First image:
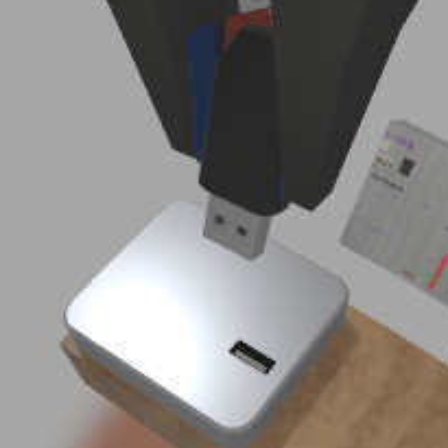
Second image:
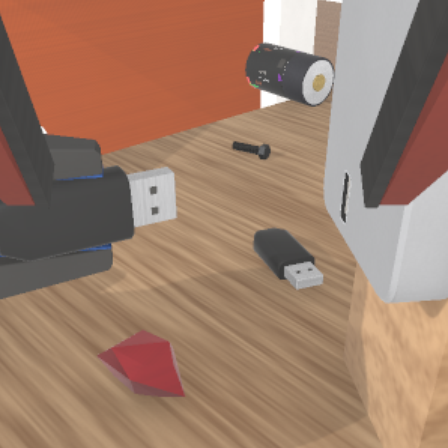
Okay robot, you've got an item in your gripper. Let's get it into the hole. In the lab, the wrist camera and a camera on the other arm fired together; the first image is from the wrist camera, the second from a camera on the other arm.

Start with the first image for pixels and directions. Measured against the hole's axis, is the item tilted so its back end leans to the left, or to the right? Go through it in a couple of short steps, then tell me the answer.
Leading end at (232, 244)
30 mm back along its center line: (261, 107)
If it were straight, that would be at (224, 127)
The difference has a component of 38.2 px to the right
At about 6.23 px/mm, that's 38.2 / 6.23 = 6.1 mm
Its back end leans asin(6.1 / 30) = 12° that way, so its leading end points to the left
Answer: Right
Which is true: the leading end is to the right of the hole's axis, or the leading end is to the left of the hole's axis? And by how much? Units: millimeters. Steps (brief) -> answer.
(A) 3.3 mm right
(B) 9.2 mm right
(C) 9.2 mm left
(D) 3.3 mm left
Leading end at (232, 244), hole at (252, 357)
Gap along the axis ≈ 44.1 mm
Pushed straight in, it lands at (239, 350)
Its miss has a component of 12.4 px to the left
Scale that way ≈ 3.76 px/mm
Offset = 12.4 / 3.76 = 3.3 mm
Answer: D
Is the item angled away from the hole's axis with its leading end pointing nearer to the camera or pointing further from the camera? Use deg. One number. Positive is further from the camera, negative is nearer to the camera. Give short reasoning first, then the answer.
If it were straight, the item would be seen about 40° from end-on
It's seen about 55° from end-on
Its back end leans 55 - 40 = 15° further from the camera, so its leading end points nearer to the camera
Answer: -15
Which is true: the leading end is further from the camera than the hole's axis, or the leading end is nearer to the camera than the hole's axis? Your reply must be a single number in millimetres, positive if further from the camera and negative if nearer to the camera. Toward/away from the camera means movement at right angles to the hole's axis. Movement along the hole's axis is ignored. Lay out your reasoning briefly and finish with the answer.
The first image: leading end at (232, 244), hole at (252, 357)
The second image: leading end at (172, 192), hole at (345, 197)
Let g be the gap along the axis, d the offset away from the first image's camera, and s the offset to the right in the first image
s ≈ -3.3 mm
In the first image it looks 22.7 mm out along the axis: 0.47 g + 0.88 d + 0.02 s = 22.7
In the second image it looks 41.7 mm out along the axis: 0.96 g - 0.29 d - 0.06 s = 41.7
Solving: g = 44.0 mm, d = 2.4 mm
Answer: 2.4
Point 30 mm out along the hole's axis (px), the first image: (250, 292)
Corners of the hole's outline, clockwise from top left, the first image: (238, 339), (276, 362), (266, 375), (228, 352)
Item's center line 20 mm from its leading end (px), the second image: (94, 208)
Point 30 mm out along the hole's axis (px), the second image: (229, 204)
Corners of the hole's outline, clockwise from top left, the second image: (345, 171), (351, 178), (345, 224), (340, 215)
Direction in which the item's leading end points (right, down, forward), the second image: [0.91, -0.26, 0.32]
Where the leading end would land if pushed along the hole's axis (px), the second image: (346, 182)
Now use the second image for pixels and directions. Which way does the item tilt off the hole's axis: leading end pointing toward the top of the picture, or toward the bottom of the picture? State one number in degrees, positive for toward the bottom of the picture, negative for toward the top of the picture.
-8
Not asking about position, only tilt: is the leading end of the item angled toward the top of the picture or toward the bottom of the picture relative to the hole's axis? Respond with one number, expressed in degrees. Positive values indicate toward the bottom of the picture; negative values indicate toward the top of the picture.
-8
